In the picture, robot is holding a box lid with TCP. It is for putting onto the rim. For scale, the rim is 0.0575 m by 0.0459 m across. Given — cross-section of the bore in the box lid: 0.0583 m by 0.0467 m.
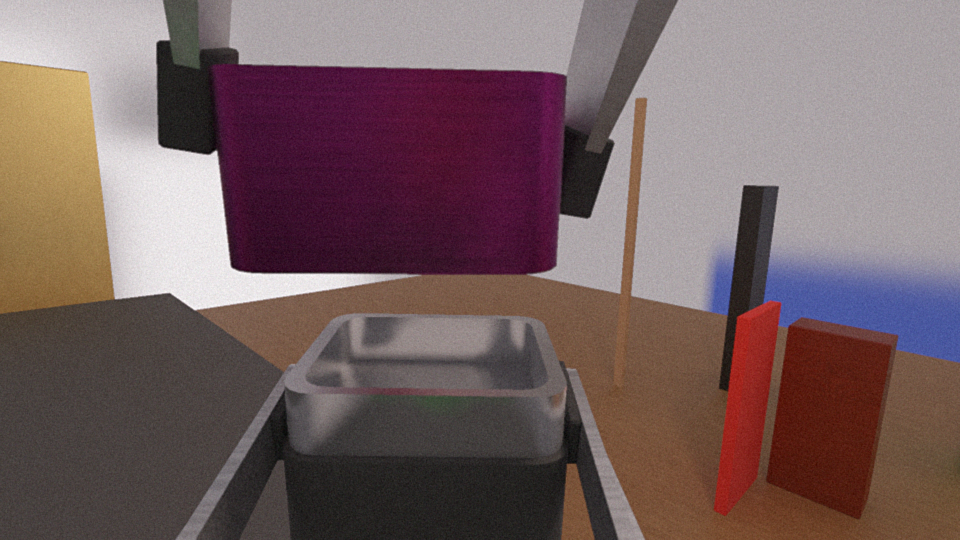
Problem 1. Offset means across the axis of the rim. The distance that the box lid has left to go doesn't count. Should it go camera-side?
No.

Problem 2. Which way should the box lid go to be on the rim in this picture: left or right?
right
